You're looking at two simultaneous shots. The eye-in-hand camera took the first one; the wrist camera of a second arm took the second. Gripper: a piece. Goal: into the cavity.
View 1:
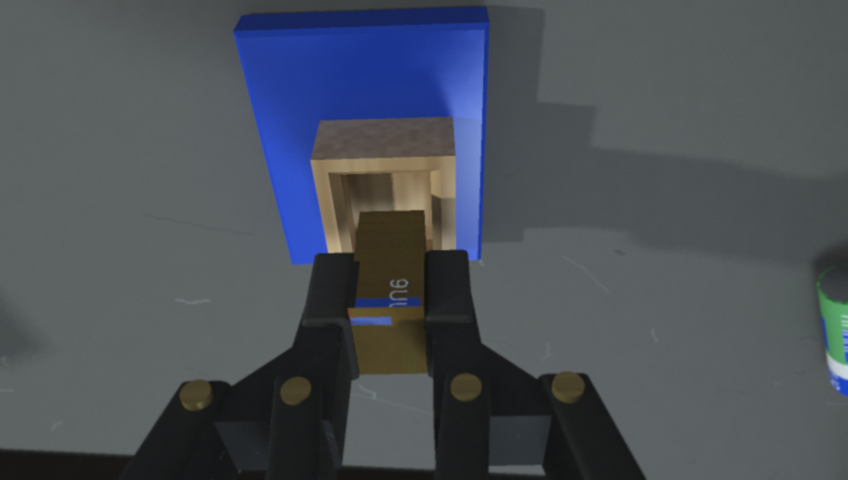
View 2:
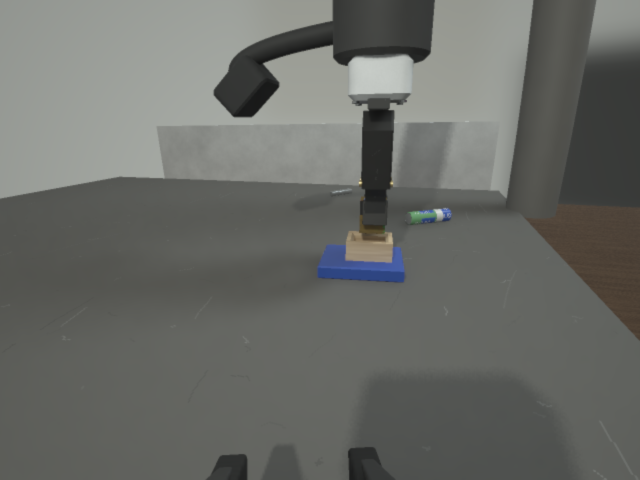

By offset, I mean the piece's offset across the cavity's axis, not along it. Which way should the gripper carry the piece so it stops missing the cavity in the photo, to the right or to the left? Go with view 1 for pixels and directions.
It should carry it to the left.
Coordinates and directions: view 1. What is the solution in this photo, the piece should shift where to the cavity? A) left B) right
A
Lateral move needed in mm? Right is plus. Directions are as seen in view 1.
-1.5 mm
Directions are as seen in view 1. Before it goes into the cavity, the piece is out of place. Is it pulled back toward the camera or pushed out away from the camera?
Pushed out
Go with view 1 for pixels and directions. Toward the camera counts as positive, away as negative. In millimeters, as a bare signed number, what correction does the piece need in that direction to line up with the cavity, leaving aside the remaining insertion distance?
1.4
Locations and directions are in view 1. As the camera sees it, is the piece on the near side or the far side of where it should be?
the far side
